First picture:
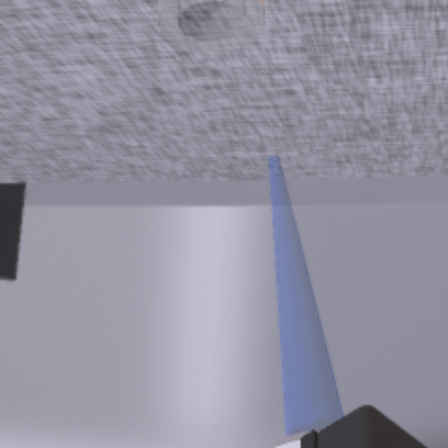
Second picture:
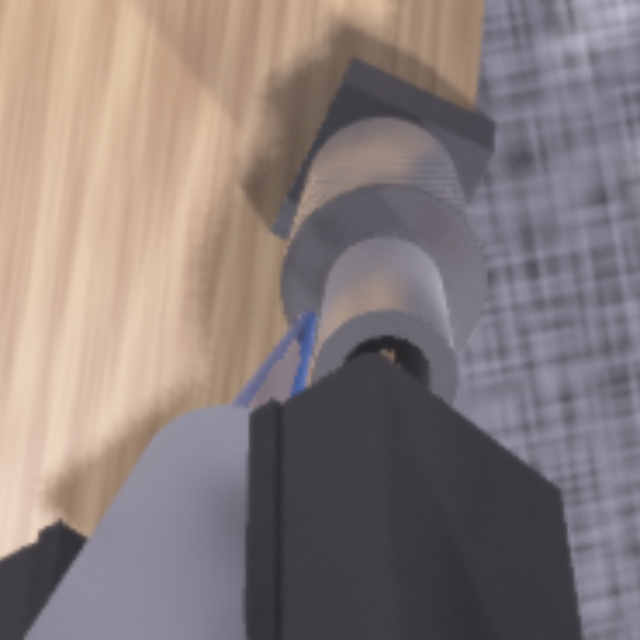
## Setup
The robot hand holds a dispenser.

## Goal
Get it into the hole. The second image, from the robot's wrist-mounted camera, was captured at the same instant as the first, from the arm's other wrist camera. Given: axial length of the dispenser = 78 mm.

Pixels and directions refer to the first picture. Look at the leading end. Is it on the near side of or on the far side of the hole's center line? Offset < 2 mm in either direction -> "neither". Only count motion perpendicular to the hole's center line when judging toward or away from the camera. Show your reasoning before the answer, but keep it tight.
The first picture: leading end at x=273, y=157, hole at x=211, y=22
The second picture: leading end at x=308, y=317, hole at x=385, y=379
Let g be the gap along the axis, d the offset away from the first picture's camera, and s the offset to the right in the first picture
s ≈ 7.5 mm
In the first picture it looks 18.3 mm out along the axis: 0.8 g + 0.6 d - 0.02 s = 18.3
In the second picture it looks -5.7 mm out along the axis: 0.27 g - 0.96 d - 0.08 s = -5.7
Solving: g = 15.8 mm, d = 9.7 mm
Answer: far side

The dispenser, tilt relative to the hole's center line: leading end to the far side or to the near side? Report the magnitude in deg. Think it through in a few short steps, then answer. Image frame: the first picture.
If it were straight, the dispenser would be seen about 62° from end-on
It's seen about 59° from end-on
Its tail end leans 62 - 59 = 3° to the near side, so its leading end points to the far side
Answer: far side, 3 degrees

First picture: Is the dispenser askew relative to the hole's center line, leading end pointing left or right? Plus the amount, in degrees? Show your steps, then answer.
Leading end at x=273, y=157
30 mm back along its center line: x=307, y=370
If it were straight, that would be at x=286, y=377
The difference has a component of 19.7 px right
At about 8.39 px/mm, that's 19.7 / 8.39 = 2.3 mm
Its tail end leans asin(2.3 / 30) = 4° that way, so its leading end points left
Answer: left, 4 degrees
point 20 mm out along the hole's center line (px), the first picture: x=215, y=153
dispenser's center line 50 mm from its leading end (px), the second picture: x=199, y=560
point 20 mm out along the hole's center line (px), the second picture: x=385, y=441
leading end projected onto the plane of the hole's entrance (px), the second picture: x=315, y=280
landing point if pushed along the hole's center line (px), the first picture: x=267, y=60

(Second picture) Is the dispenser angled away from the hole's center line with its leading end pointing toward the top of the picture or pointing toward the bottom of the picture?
up

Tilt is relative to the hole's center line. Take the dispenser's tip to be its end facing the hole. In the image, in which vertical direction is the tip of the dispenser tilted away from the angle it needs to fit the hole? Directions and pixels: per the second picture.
Up
